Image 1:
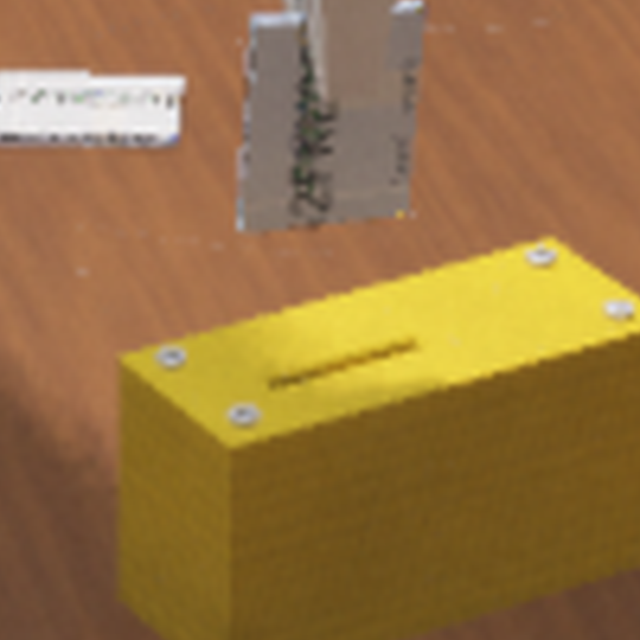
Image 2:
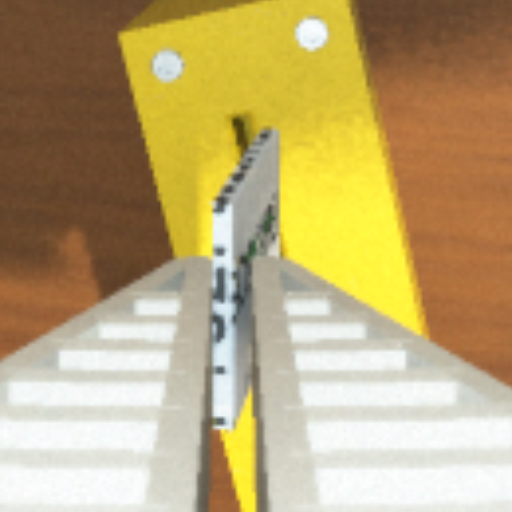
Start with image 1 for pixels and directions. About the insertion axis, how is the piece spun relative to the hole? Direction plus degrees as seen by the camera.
CW 13.4°
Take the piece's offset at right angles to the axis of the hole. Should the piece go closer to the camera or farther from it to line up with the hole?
Closer
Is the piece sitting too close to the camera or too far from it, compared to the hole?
Too far
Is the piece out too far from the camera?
Yes
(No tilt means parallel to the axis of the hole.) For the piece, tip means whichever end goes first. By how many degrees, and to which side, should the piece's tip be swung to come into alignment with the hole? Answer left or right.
2.8 degrees, right
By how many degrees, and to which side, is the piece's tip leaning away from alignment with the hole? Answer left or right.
2.8 degrees, left
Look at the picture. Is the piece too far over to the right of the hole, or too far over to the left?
left
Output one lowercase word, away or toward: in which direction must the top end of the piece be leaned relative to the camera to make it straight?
away
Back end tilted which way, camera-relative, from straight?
Toward the camera.
